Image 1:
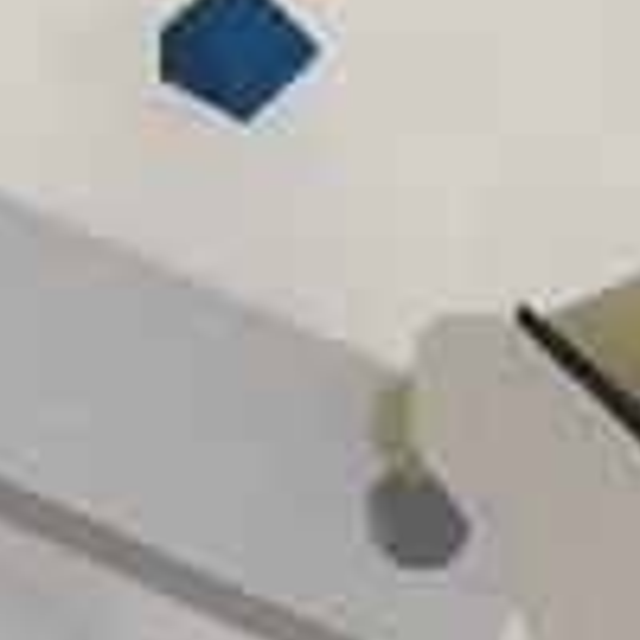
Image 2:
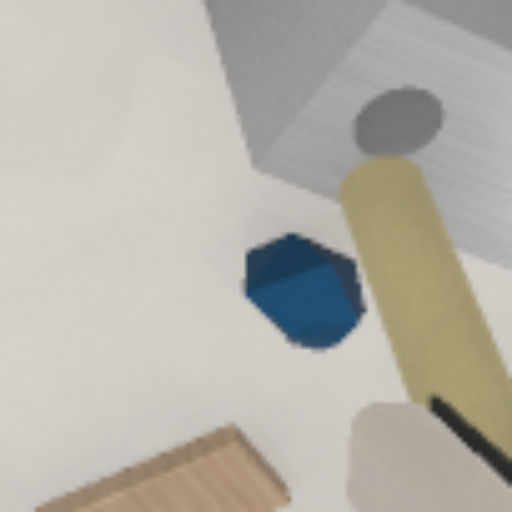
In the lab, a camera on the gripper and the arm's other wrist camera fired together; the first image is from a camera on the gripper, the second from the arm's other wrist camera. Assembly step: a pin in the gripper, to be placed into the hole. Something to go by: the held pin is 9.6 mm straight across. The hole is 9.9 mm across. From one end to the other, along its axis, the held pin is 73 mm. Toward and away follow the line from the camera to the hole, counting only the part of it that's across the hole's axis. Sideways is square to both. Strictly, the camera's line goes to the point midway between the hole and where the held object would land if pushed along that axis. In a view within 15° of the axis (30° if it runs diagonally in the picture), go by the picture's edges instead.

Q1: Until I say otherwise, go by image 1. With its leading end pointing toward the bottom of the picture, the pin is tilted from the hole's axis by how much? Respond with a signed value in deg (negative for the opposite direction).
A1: -0.4
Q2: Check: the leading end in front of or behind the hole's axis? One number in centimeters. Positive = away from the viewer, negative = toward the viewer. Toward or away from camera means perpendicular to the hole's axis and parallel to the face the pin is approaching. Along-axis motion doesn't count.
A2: 0.25
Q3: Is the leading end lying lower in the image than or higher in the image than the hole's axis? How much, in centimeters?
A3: higher, 0.78 cm
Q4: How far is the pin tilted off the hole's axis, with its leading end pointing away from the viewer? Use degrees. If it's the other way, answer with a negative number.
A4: -0.3
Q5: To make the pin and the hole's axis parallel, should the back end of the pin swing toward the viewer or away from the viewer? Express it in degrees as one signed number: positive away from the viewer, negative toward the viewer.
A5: -0.3
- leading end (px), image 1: (420, 427)
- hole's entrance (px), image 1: (418, 516)
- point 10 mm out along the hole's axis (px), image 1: (452, 510)
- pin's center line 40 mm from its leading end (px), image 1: (589, 370)
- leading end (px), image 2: (380, 189)
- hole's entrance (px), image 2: (398, 124)
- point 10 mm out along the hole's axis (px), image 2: (422, 180)
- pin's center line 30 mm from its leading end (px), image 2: (456, 381)
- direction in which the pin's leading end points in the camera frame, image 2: [-0.03, -0.68, 0.73]
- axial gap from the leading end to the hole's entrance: 0.15 cm
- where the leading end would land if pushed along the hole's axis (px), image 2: (377, 180)
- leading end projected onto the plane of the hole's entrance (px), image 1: (415, 429)
